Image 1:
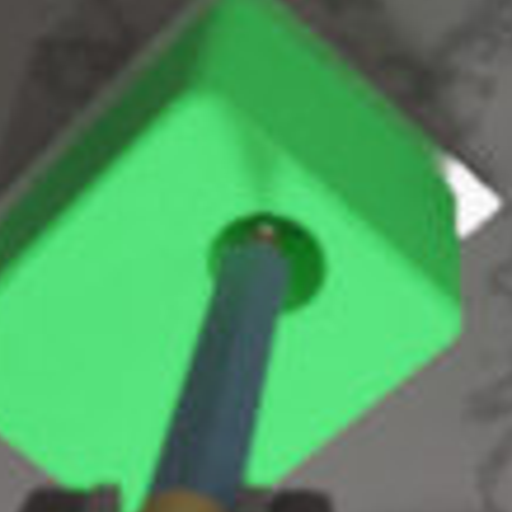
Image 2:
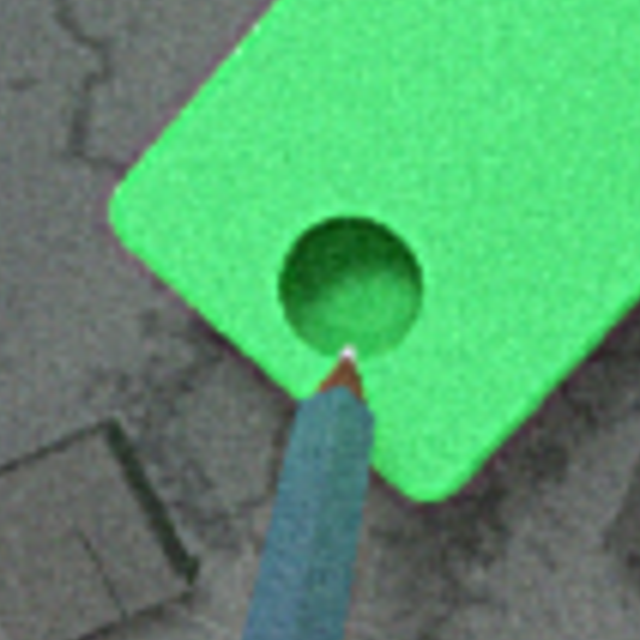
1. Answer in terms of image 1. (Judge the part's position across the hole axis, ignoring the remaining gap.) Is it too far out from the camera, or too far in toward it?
Too far in toward the camera, 6.4 mm.
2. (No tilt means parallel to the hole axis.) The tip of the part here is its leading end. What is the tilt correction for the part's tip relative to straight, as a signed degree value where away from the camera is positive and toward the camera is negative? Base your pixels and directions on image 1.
-13°
